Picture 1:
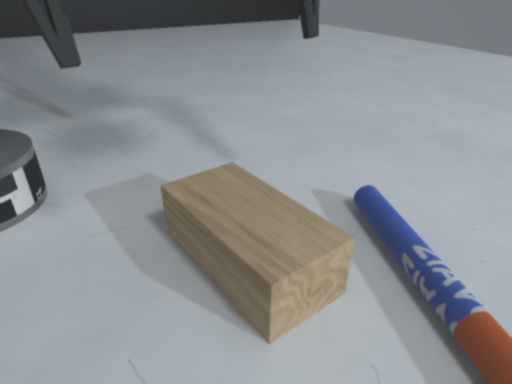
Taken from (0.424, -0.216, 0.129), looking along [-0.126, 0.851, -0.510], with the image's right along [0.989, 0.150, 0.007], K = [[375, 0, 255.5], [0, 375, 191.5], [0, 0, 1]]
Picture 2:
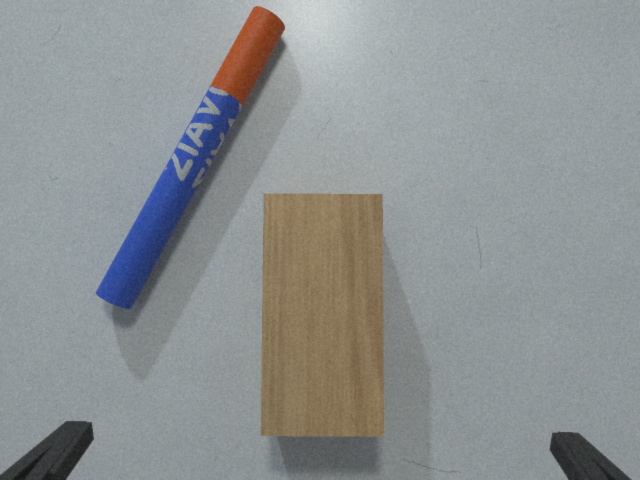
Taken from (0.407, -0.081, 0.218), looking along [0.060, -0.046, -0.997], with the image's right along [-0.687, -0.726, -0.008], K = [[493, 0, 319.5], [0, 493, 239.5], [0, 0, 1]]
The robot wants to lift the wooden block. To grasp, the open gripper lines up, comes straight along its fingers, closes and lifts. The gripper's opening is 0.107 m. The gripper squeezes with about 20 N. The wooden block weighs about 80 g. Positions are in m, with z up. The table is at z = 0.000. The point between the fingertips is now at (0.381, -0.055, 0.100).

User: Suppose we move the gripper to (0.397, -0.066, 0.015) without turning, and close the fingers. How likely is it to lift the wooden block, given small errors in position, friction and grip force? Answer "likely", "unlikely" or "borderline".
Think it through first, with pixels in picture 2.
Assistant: Open fingertips: (184, 317) and (445, 322)
Their height above the table: 0.015 m
Way in: clear.
The fingers overlap it by 0.020 m from their tips.
Width at the pads: 0.045 m
Once gripped, the pads press on it head-on.
Weight: about 80 g
Center of mass: (322, 309)
The pads can hold that.
Answer: likely

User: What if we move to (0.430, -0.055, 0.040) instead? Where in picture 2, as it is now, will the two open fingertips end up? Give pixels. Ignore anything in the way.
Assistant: (82, 279) and (378, 285)

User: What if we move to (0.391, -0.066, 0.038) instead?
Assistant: (178, 334) and (474, 340)

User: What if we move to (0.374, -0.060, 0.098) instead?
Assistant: (132, 432) and (583, 443)

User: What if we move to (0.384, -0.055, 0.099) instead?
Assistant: (87, 420) and (540, 430)

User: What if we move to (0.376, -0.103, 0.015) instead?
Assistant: (286, 292) and (547, 298)
